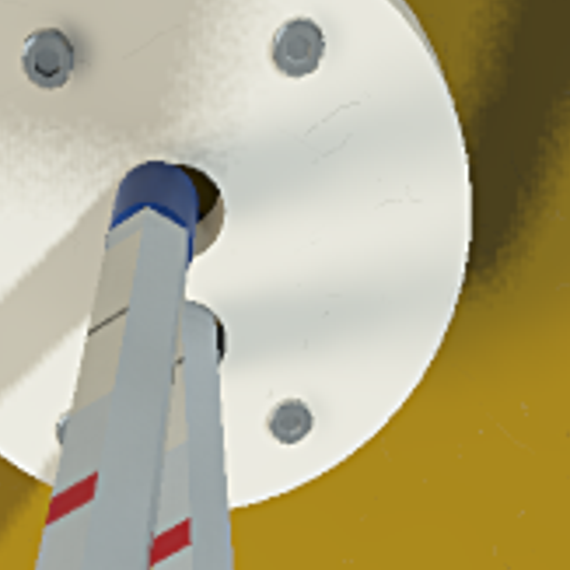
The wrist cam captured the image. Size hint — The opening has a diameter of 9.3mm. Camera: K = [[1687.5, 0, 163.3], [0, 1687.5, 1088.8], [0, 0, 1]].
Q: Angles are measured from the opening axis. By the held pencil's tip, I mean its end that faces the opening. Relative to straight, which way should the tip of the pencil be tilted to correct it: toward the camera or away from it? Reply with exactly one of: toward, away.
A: toward
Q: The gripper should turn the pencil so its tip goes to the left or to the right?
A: So the tip goes to the left.
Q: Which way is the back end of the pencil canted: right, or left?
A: It's canted left.
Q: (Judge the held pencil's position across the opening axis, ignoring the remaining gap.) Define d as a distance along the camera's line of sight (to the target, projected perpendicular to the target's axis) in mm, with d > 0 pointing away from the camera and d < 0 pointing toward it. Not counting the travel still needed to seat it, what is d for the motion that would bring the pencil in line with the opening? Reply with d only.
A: 1
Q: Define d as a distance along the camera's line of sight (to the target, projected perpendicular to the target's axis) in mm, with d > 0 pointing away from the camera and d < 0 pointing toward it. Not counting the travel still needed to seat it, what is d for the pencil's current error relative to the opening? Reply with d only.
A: -1
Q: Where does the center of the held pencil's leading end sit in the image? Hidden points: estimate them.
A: (157, 202)
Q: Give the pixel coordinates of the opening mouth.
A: (178, 213)
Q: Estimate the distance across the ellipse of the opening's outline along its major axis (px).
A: 97 px
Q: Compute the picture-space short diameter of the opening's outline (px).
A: 92 px
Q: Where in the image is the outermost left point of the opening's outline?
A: (131, 215)
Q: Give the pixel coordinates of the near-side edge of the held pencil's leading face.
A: (156, 168)
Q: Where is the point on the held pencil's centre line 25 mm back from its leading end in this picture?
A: (140, 303)
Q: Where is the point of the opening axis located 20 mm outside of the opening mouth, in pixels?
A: (182, 308)
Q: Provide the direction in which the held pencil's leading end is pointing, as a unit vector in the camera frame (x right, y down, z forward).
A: [0.06, -0.72, 0.69]
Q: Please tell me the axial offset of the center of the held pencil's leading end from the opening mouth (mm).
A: 0 mm
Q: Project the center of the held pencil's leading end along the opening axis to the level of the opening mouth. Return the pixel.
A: (157, 200)
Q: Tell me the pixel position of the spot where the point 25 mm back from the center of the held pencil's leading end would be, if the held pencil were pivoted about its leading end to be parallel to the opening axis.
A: (160, 323)
